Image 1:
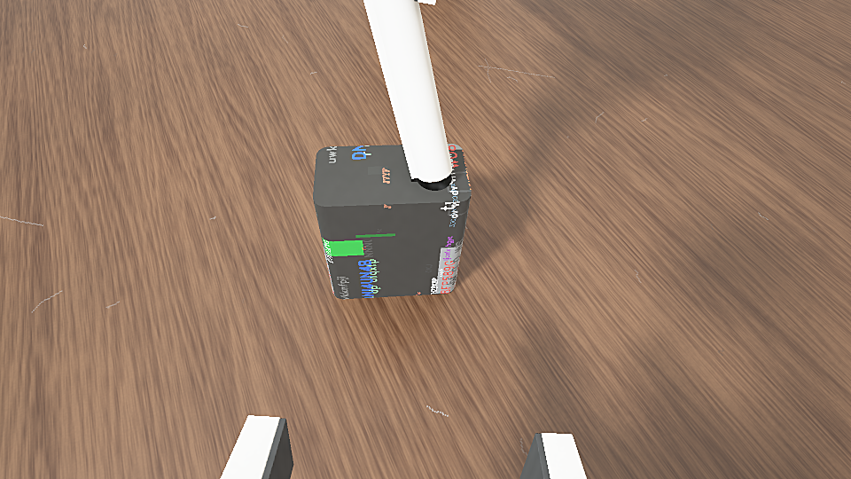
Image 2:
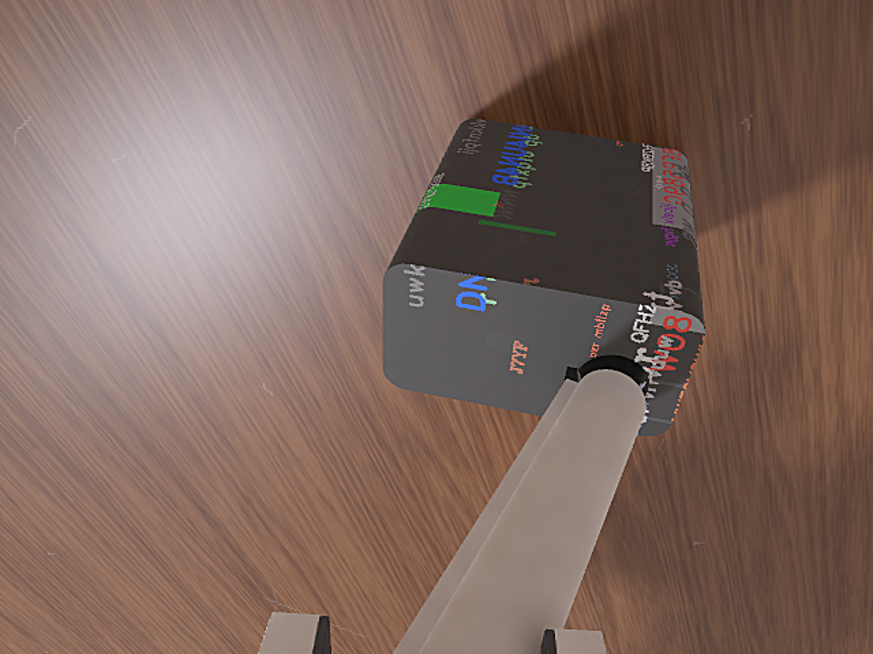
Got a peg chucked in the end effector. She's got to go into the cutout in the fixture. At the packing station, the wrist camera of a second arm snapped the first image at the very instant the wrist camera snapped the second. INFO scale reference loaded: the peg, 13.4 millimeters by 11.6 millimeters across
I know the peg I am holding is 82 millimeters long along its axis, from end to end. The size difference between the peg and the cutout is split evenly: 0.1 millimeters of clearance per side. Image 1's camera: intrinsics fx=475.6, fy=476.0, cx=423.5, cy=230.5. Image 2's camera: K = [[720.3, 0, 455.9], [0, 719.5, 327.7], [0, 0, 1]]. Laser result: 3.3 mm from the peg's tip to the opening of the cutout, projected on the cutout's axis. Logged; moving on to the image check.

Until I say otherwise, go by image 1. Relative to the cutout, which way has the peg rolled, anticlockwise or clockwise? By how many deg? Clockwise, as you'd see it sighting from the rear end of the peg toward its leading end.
Clockwise, 1 degree
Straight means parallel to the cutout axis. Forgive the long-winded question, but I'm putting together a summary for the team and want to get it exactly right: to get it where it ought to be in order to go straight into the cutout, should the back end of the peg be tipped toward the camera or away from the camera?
Toward
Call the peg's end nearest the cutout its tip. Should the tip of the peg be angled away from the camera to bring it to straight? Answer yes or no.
yes
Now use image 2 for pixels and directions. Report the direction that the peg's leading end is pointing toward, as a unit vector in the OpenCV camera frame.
[0.40, -0.37, 0.84]
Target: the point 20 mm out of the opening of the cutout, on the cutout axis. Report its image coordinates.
(607, 476)
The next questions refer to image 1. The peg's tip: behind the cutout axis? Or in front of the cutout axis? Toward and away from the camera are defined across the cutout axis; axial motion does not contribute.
In front
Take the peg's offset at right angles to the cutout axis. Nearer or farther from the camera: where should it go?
farther
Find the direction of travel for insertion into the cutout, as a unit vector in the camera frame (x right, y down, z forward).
[-0.04, 0.61, 0.79]
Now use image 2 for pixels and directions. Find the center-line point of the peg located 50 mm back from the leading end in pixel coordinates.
(504, 619)
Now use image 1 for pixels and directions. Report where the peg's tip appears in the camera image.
(434, 172)
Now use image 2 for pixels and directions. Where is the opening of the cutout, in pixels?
(612, 382)
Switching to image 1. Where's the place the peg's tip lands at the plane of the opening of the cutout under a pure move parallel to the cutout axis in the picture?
(434, 179)
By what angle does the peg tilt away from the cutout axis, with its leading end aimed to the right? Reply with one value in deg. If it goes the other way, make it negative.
15
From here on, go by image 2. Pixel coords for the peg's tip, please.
(610, 400)
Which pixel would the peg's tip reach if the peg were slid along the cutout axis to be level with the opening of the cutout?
(610, 386)
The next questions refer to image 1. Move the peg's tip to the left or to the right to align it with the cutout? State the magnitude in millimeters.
0 mm
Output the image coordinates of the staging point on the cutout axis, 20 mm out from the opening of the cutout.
(438, 130)
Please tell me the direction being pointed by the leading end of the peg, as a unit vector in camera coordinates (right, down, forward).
[0.21, 0.75, 0.63]
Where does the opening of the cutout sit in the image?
(434, 177)
